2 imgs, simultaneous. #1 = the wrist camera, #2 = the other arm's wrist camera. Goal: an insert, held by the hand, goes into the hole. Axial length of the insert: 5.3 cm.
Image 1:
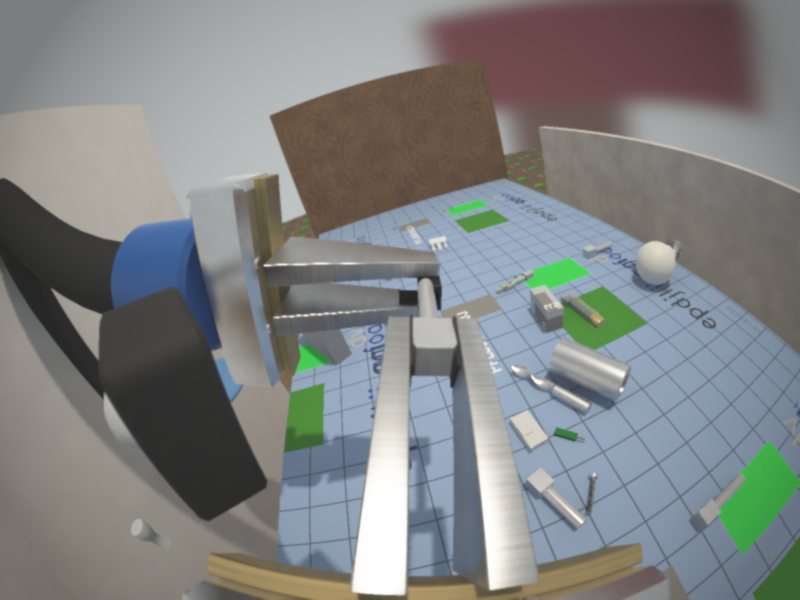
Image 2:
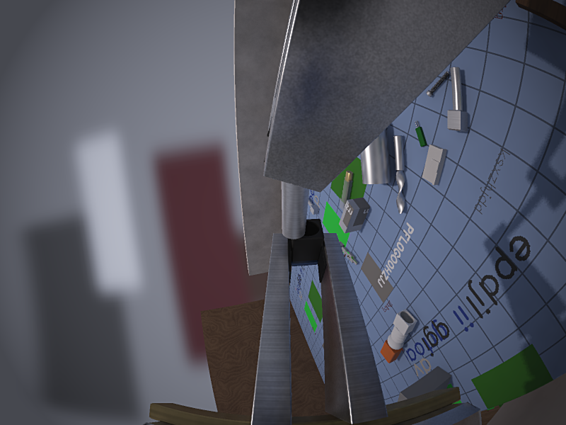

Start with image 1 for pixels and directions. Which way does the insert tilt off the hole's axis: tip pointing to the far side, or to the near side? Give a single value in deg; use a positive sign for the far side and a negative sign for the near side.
1
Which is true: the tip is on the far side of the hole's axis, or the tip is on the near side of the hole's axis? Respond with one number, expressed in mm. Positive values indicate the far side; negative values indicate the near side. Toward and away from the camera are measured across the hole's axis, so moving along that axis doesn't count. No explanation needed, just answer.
-6.1
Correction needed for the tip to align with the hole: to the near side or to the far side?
far side
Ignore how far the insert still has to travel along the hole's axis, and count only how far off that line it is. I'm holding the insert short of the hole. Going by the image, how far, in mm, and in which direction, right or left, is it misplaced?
1.5 mm, left
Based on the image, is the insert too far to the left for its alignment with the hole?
Yes
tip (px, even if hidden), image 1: (425, 287)
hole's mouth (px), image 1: (430, 298)
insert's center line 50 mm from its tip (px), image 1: (433, 357)
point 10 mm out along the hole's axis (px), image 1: (431, 309)
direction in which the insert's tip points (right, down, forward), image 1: [0.02, -0.46, 0.89]
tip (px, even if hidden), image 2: (293, 233)
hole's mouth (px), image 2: (307, 228)
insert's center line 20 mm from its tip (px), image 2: (295, 197)
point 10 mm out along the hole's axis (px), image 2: (309, 212)
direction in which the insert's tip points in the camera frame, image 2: [0.01, 0.67, 0.74]
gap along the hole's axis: 0.3 mm
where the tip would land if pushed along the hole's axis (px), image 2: (293, 233)
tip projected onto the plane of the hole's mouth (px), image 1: (425, 287)
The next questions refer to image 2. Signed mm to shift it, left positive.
-5.4 mm
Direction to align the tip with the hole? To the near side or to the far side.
far side
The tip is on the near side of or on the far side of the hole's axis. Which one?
near side
